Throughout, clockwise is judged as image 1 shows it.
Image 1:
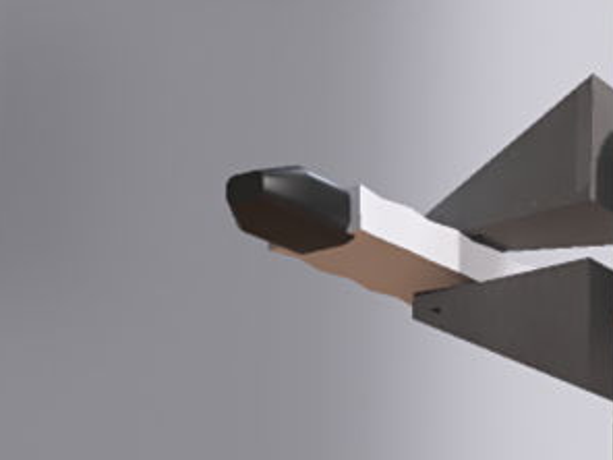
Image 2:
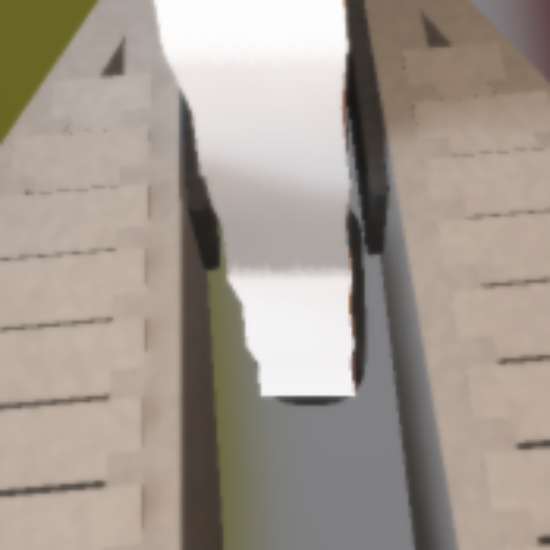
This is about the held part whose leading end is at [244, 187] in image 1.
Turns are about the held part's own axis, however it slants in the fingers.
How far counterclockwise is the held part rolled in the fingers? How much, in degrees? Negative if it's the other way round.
5
